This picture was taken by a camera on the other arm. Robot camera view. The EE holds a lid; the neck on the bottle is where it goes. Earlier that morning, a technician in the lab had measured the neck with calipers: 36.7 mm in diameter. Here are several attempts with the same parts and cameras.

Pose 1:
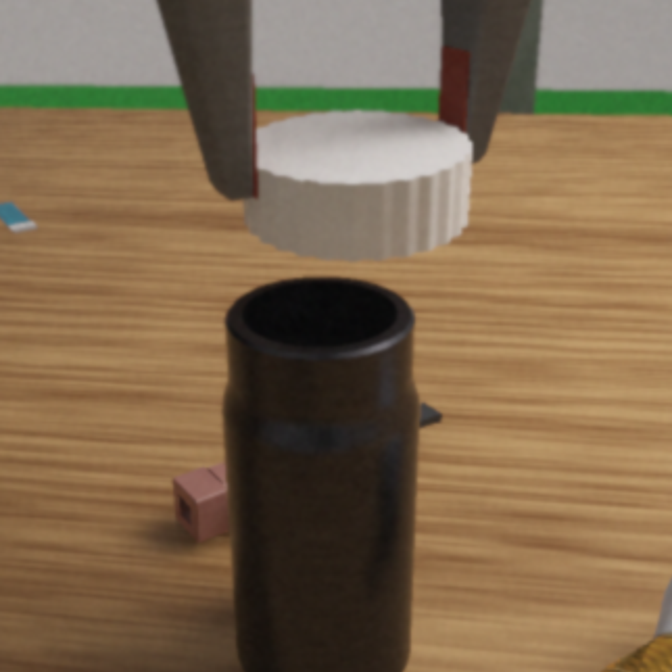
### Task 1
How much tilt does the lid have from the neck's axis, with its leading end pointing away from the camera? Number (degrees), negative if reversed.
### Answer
3
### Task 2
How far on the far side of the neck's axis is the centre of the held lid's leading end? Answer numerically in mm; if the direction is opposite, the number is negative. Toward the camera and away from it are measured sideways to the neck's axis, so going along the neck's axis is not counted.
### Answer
2.9
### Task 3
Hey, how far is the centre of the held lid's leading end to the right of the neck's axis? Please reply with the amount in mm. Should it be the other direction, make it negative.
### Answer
6.8

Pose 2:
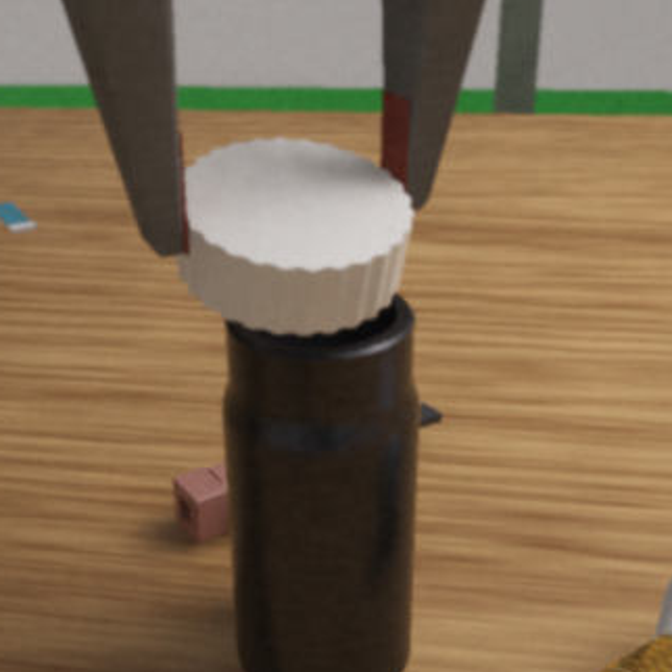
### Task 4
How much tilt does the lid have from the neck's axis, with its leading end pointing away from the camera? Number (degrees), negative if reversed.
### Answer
14
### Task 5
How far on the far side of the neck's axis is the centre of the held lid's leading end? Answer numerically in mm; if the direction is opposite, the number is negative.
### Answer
-3.4
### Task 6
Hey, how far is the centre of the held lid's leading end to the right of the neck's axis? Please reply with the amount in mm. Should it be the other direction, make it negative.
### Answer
-5.7

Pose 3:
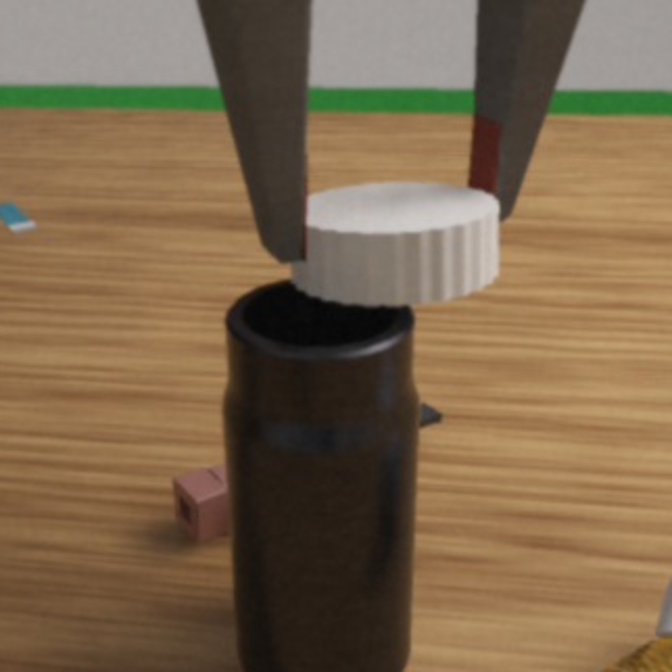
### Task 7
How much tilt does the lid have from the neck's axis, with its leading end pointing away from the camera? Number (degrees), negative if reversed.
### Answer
-5
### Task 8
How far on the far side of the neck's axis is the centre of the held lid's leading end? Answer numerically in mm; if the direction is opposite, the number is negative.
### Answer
12.9
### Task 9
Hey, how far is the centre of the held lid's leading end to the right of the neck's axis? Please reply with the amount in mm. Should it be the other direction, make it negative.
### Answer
14.4
